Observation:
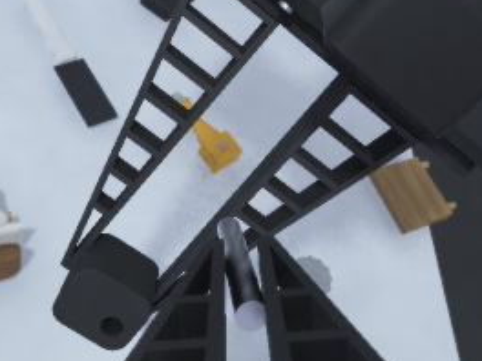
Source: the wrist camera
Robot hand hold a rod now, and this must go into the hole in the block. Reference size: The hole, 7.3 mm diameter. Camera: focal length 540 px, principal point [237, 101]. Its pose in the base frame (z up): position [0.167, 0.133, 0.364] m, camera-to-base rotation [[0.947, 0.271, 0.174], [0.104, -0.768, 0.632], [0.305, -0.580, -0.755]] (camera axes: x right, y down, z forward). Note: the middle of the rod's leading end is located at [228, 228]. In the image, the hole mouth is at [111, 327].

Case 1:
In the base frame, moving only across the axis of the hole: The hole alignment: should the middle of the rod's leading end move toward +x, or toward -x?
-x
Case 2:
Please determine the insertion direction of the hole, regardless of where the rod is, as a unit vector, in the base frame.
[0.07, 0.81, -0.58]
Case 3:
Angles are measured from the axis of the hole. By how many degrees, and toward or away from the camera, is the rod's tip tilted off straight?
7 degrees, away from the camera.
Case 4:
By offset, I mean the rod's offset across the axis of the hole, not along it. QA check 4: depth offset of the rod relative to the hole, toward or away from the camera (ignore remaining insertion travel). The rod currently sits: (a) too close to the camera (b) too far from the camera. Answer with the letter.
a
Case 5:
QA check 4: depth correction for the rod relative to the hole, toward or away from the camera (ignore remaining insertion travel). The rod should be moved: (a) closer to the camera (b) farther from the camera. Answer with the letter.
b
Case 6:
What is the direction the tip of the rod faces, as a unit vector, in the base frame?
[0.02, 0.73, -0.68]
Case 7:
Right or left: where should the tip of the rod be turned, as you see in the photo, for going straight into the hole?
right
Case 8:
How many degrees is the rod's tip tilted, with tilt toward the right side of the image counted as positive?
-4°
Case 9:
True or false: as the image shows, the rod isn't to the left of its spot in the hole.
True
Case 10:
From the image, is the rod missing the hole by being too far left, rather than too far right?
No
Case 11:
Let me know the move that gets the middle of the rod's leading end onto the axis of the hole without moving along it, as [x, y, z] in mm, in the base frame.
[-21.6, -31.5, -46.8]
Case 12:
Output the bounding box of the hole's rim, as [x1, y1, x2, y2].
[100, 317, 123, 336]
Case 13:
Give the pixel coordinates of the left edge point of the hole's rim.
[100, 325]
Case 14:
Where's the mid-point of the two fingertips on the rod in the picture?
[241, 252]
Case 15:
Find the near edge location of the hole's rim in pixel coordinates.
[113, 317]
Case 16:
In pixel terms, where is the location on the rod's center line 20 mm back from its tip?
[237, 262]
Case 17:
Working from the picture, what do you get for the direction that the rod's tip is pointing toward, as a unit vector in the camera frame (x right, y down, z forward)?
[-0.12, -0.16, 0.98]
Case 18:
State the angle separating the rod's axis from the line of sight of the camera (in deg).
23°
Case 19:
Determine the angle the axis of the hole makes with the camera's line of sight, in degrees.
39°
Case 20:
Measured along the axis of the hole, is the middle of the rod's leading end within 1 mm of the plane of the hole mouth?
No
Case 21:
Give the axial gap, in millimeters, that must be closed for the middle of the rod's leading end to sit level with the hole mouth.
21 mm
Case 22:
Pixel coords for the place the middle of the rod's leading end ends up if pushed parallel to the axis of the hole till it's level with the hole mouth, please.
[228, 193]
